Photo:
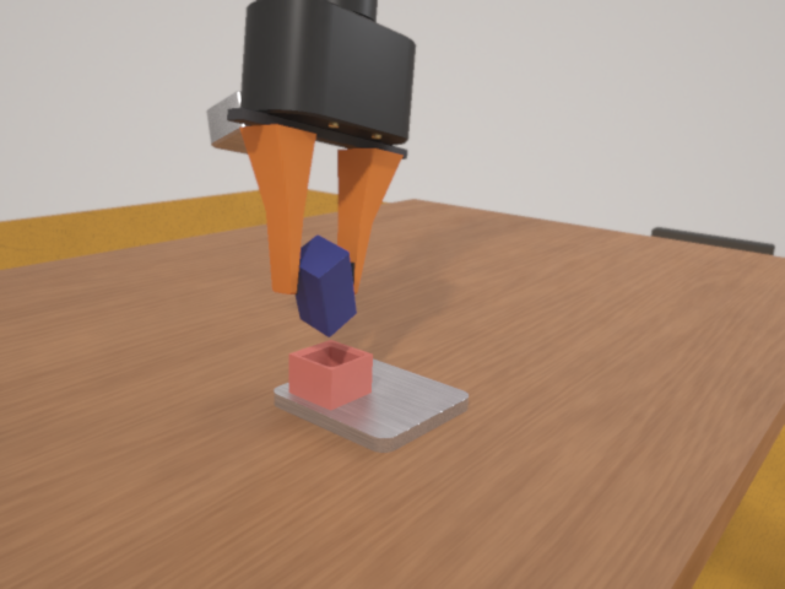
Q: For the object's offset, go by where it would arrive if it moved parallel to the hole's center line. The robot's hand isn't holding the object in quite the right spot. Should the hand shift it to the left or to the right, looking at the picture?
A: It should shift it to the right.
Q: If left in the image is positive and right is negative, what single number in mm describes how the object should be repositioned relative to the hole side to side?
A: -2.1 mm
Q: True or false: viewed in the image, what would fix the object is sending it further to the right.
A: True
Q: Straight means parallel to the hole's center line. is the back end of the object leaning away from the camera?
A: no
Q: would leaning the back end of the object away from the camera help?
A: yes
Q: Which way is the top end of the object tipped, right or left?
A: It's tipped left.
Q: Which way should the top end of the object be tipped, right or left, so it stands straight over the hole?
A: It should be tipped right.
